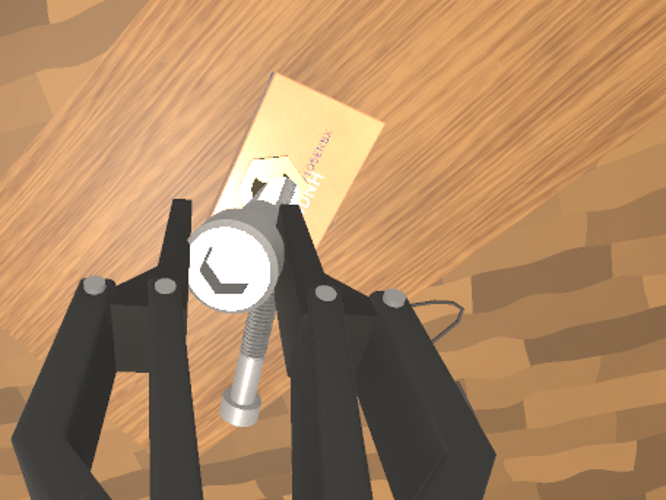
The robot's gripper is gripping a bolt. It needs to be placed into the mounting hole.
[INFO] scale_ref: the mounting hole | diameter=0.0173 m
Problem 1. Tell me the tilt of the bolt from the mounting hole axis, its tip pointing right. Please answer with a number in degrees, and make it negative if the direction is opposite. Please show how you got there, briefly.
Tip at (280, 195)
50 mm back along its center line: (259, 224)
If it were straight, that would be at (287, 229)
The difference has a component of 27.9 px left
At about 3.1 px/mm, that's 27.9 / 3.1 = 9.0 mm
Its tail end leans asin(9.0 / 50) = 10° that way, so its tip points right
So: 10
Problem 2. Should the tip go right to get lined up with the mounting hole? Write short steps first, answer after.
Tip at (280, 195), mounting hole at (272, 189)
Gap along the axis ≈ 3.7 mm
Pushed straight in, it lands at (280, 193)
Its miss has a component of 8.7 px right
Scale that way ≈ 2.39 px/mm
Offset = 8.7 / 2.39 = 3.6 mm
So: No
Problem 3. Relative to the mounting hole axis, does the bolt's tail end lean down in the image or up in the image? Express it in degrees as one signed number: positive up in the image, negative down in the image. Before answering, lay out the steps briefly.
Tip at (280, 195)
50 mm back along its center line: (259, 224)
If it were straight, that would be at (287, 229)
The difference has a component of 3.1 px up in the image
At about 2.98 px/mm, that's 3.1 / 2.98 = 1.0 mm
Its tail end leans asin(1.0 / 50) = 1° that way, so its tip points down in the image
So: 1
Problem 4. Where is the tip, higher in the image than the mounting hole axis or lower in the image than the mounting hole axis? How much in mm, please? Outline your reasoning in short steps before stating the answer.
Tip at (280, 195), mounting hole at (272, 189)
Gap along the axis ≈ 3.7 mm
Pushed straight in, it lands at (280, 193)
Its miss has a component of 3.4 px down in the image
Scale that way ≈ 2.36 px/mm
Offset = 3.4 / 2.36 = 1.4 mm
So: Lower, 1.4 mm
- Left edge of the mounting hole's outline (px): (251, 189)
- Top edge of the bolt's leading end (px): (281, 177)
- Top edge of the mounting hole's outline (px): (273, 168)
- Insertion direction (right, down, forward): [0.10, -0.37, 0.93]
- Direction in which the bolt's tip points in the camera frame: [0.28, -0.33, 0.90]
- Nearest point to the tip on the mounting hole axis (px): (272, 191)
